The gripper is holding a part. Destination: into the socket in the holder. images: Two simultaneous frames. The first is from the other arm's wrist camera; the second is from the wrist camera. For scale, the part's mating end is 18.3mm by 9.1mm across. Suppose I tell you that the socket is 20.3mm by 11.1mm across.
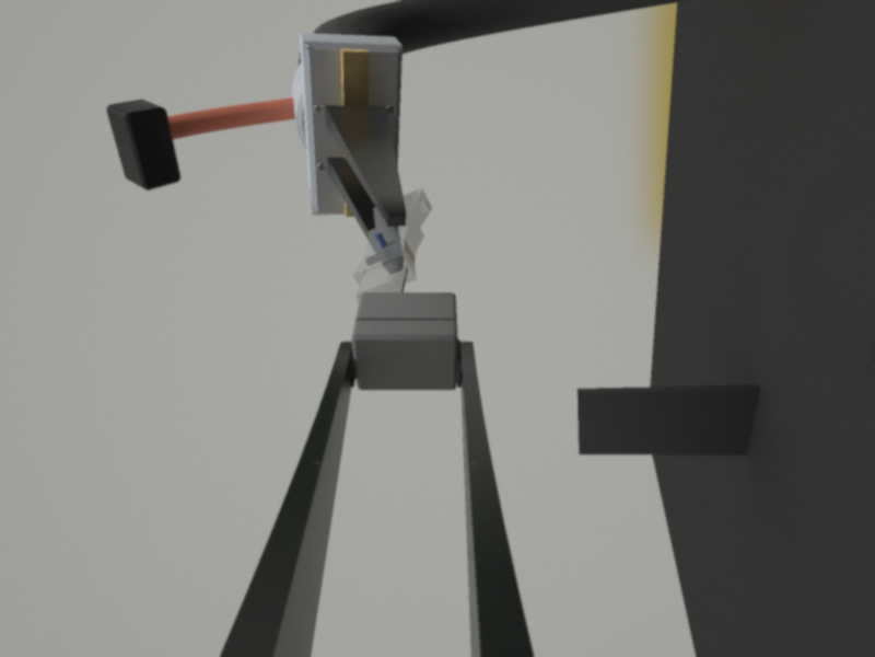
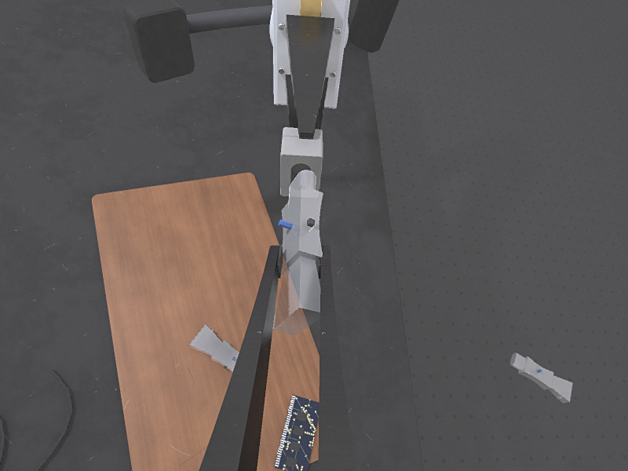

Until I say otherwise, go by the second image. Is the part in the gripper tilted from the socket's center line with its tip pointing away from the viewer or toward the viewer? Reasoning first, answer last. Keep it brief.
If it were straight, the part would be seen about 43° from end-on
It's seen about 47° from end-on
Its tail end leans 47 - 43 = 4° away from the viewer, so its tip points toward the viewer
Answer: Toward

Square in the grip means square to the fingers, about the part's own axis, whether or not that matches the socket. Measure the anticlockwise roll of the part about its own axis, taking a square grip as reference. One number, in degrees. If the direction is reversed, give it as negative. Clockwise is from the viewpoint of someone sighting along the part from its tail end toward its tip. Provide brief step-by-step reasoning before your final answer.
Across its tip, its midline runs from (294, 178) to (310, 184)
Square in the fingers, that would run from (293, 181) to (311, 181)
So it's rolled about 30° clockwise
Answer: -30

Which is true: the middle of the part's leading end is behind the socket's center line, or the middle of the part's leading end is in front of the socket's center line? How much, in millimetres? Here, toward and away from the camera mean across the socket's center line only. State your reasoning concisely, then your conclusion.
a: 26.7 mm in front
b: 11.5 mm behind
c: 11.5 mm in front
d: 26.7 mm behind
The second image: tip at (302, 181), socket at (300, 177)
The first image: tip at (379, 297), socket at (409, 319)
Let g be the gap along the axis, d the offset away from the second image's camera, and s the offset to the right in the second image
s ≈ 1.0 mm
In the second image it looks 1.9 mm out along the axis: 0.68 g + 0.73 d = 1.9
In the first image it looks -11.4 mm across the axis (right is positive): 1.0 d + 0.08 s = -11.4
Solving: g = 15.1 mm, d = -11.5 mm
Answer: c

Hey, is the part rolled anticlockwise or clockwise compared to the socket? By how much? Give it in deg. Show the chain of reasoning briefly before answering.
Across its tip, its midline runs from (294, 178) to (310, 184)
Matched to the socket, that would run from (293, 180) to (311, 181)
So it's rolled about 25° clockwise
Answer: 25 deg clockwise
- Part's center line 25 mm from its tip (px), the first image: (388, 262)
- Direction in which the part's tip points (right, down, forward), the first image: [-0.06, 0.60, -0.80]
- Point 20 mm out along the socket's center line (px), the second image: (299, 203)
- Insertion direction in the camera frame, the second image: [0.01, -0.78, 0.62]
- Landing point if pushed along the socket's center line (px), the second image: (303, 161)
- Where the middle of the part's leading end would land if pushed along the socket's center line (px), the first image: (375, 321)

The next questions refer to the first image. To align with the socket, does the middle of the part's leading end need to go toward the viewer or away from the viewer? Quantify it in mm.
2.5 mm toward

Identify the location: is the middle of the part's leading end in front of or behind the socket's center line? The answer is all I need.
Behind
